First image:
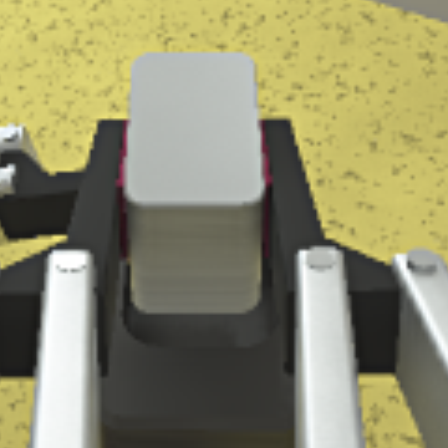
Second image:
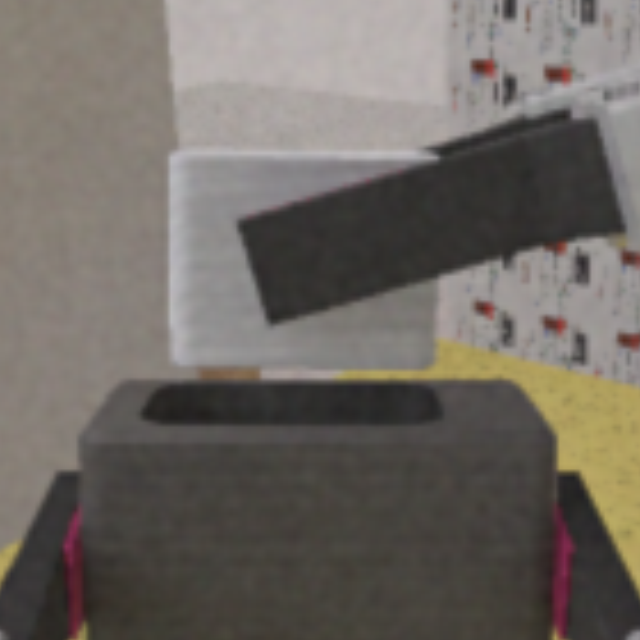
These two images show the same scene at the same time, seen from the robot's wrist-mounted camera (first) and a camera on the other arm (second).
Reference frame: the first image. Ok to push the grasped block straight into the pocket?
Yes. It's lined up and straight, so guide it straight in.
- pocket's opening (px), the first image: [200, 250]
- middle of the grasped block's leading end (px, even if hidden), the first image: [195, 231]
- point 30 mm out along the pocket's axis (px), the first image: [200, 145]
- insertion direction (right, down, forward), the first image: [0.01, 0.79, 0.61]
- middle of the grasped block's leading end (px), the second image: [303, 354]
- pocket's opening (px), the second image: [292, 402]
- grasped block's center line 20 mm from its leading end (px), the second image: [304, 222]
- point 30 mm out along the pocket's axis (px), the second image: [292, 206]
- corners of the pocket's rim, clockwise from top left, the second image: [158, 381], [431, 381], [449, 425], [132, 425]
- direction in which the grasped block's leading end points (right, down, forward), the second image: [-0.01, 0.99, 0.16]
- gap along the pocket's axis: 7.7 mm
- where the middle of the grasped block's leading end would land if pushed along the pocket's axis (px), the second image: [303, 403]
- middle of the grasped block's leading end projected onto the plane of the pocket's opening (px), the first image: [195, 256]
